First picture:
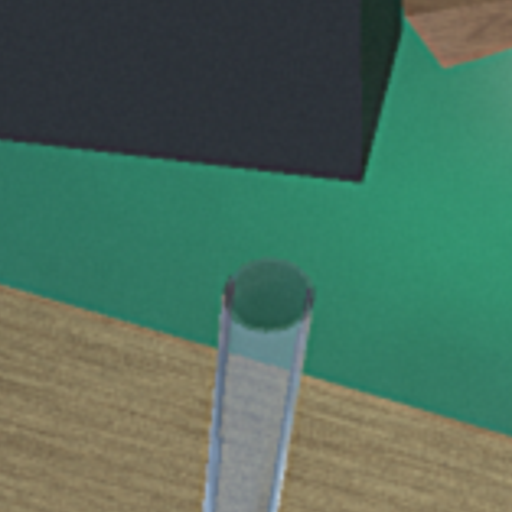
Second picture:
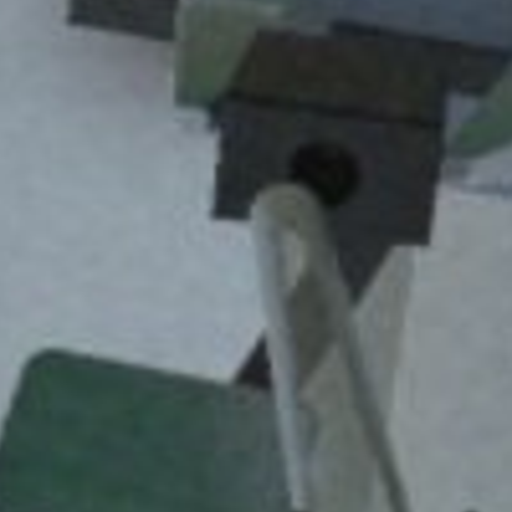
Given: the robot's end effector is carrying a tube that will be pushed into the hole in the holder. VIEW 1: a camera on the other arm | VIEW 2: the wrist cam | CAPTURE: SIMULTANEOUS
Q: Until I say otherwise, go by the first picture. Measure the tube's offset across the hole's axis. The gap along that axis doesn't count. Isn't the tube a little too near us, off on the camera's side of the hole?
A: No

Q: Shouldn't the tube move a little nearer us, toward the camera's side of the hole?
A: Yes
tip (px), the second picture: (286, 220)
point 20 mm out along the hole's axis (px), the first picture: (226, 230)
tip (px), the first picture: (269, 294)
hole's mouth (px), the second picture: (324, 174)
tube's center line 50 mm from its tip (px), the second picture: (313, 342)
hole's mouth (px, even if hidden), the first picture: (208, 93)

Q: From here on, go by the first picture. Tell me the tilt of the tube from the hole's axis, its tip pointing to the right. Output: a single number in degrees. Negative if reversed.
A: +6

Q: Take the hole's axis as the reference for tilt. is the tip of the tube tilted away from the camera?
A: no

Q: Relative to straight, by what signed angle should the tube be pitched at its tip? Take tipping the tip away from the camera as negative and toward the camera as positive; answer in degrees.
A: -4°
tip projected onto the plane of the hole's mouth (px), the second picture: (305, 156)
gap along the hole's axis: 33.5 mm
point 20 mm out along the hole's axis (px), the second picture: (314, 211)
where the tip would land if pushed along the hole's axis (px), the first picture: (248, 80)
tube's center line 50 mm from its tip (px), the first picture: (243, 494)

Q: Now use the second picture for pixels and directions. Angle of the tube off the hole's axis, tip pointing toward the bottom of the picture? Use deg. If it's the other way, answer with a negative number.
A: +1

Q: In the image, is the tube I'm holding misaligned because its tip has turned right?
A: No

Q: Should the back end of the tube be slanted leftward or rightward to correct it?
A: It should be slanted leftward.
